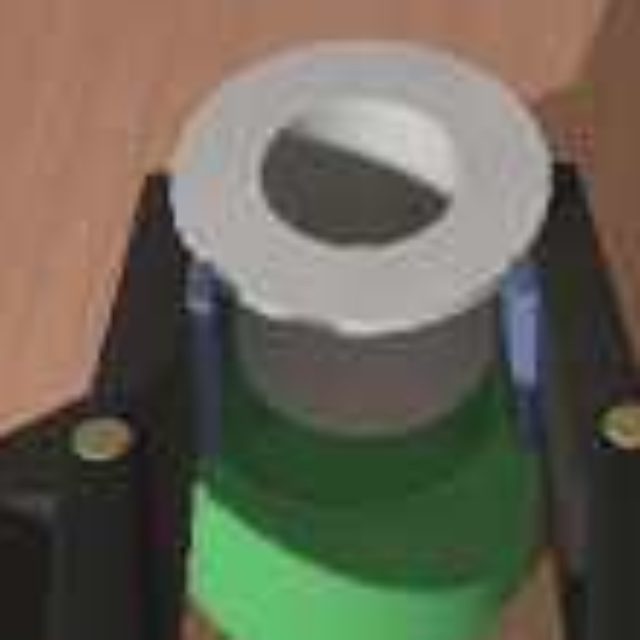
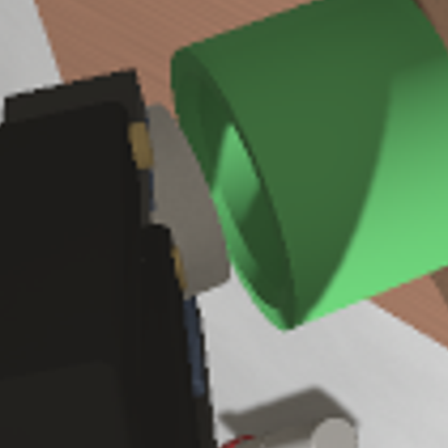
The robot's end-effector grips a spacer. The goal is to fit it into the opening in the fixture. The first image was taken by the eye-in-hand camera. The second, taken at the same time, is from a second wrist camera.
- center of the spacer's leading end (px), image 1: (364, 332)
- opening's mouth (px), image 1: (348, 366)
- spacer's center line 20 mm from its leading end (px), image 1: (361, 202)
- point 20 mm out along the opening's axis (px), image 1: (343, 241)
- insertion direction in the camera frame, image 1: [0.00, 0.68, 0.74]
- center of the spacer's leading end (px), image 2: (189, 193)
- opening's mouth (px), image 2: (230, 190)
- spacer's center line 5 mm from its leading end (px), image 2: (155, 206)
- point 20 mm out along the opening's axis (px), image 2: (94, 242)
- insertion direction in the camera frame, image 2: [0.92, -0.35, 0.17]
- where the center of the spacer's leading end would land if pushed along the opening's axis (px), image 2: (227, 179)
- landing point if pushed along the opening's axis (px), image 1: (365, 365)
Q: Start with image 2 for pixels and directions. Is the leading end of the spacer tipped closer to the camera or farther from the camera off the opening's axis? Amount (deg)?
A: 0°
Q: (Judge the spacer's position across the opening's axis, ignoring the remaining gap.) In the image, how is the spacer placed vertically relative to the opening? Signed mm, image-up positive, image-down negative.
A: +1.6 mm
